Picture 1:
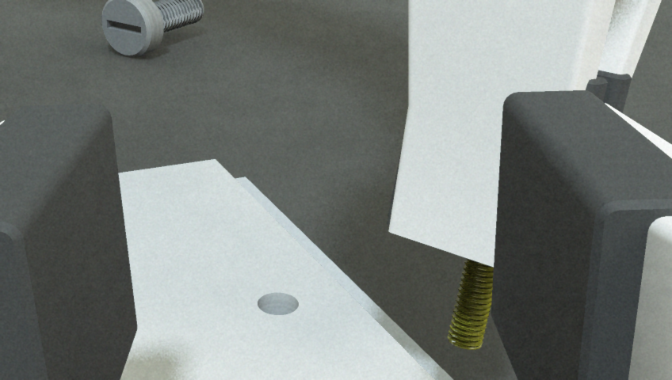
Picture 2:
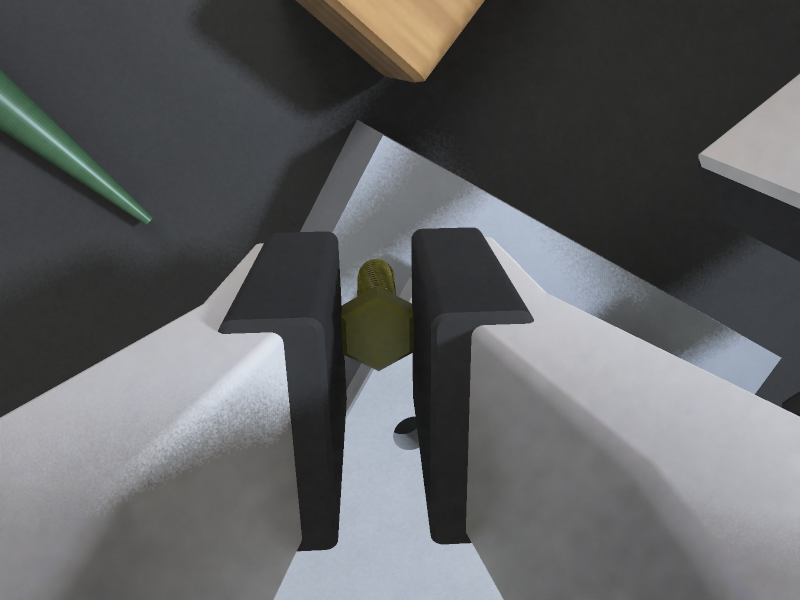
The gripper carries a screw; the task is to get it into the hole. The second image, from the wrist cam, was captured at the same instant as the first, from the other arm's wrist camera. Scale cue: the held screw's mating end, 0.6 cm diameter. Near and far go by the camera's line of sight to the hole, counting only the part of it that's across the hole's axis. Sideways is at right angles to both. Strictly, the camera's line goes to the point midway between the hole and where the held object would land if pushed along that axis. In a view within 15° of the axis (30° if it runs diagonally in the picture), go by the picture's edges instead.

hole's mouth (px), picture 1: [278, 303]
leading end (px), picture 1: [464, 342]
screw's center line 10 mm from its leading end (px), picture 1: [477, 287]
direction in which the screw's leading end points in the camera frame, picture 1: [-0.17, 0.95, 0.26]
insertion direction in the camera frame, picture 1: [-0.07, 0.90, 0.42]
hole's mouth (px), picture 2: [412, 433]
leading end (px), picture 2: [375, 275]
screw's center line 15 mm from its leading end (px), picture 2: [377, 310]
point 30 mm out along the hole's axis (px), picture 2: [465, 547]
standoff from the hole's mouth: 1.8 mm
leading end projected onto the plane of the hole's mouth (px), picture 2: [373, 271]
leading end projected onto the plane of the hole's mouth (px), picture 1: [462, 351]

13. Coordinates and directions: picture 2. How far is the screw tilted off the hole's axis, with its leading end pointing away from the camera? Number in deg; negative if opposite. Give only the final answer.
+4.9

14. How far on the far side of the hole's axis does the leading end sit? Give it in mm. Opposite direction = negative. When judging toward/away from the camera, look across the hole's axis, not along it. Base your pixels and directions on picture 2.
-33.0

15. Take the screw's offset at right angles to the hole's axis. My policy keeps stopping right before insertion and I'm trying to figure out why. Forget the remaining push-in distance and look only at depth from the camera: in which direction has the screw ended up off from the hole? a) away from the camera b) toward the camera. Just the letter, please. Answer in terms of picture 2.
b

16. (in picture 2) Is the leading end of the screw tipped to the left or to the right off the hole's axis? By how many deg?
10.2 degrees right

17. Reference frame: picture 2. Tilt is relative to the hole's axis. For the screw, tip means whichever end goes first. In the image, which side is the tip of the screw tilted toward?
Right
